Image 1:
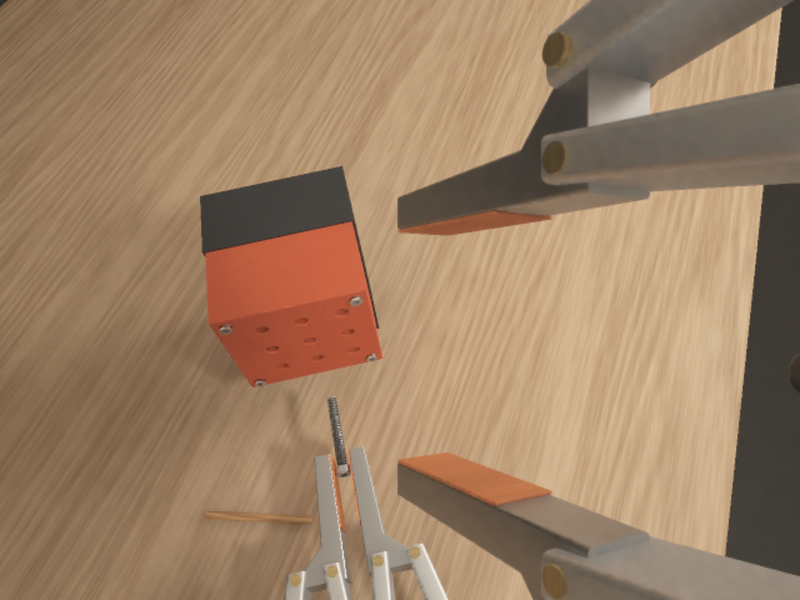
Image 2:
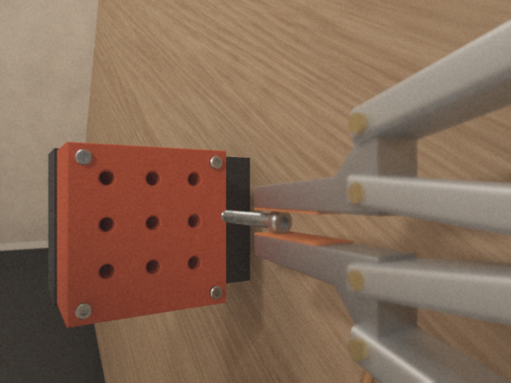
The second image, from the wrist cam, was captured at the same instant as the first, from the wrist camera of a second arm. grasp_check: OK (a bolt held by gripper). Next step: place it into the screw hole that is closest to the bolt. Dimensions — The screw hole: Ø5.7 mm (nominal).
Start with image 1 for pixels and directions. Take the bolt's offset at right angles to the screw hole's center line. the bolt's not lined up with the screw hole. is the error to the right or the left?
to the right
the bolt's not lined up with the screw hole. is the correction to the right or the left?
to the left
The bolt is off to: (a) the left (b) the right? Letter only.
b
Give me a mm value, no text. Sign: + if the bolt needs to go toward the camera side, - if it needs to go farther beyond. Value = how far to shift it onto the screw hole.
4
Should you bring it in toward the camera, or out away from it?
In toward the camera
